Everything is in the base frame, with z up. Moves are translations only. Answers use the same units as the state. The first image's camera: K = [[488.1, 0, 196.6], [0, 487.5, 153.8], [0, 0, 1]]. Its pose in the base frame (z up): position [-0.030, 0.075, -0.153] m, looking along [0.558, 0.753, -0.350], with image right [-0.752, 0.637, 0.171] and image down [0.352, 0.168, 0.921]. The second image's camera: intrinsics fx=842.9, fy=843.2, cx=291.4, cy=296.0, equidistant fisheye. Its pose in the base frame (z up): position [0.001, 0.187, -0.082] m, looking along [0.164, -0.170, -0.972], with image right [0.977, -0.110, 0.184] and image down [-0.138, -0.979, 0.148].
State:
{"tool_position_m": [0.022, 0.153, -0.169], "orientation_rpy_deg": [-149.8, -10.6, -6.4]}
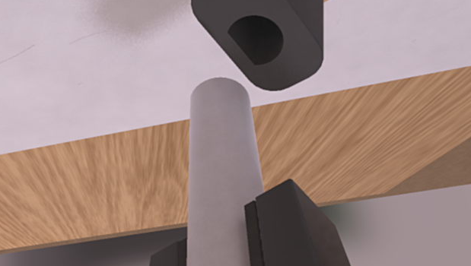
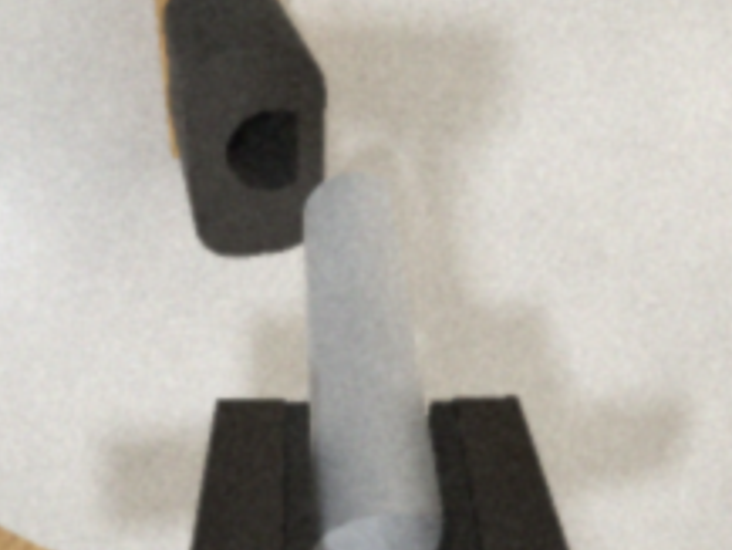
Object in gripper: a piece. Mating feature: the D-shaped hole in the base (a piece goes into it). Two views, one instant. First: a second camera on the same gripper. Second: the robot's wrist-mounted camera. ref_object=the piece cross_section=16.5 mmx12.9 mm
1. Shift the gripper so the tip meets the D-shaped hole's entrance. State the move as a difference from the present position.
[-0.009, 0.012, -0.020]

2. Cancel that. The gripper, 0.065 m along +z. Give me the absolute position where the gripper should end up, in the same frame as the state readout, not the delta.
[0.022, 0.153, -0.104]

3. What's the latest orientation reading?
[-149.8, -10.6, -6.4]
